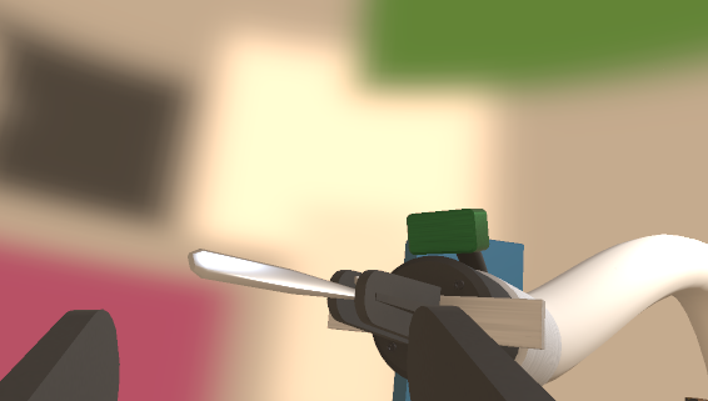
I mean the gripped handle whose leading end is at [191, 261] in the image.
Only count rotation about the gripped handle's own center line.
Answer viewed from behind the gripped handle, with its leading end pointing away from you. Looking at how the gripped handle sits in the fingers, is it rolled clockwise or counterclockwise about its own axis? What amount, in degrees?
27.5 deg clockwise

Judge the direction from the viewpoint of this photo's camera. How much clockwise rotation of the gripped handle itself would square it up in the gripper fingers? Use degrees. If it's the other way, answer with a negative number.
27.5

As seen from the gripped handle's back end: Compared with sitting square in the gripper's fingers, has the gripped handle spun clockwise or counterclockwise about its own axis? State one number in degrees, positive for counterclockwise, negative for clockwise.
-27.5

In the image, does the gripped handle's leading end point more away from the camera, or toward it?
toward
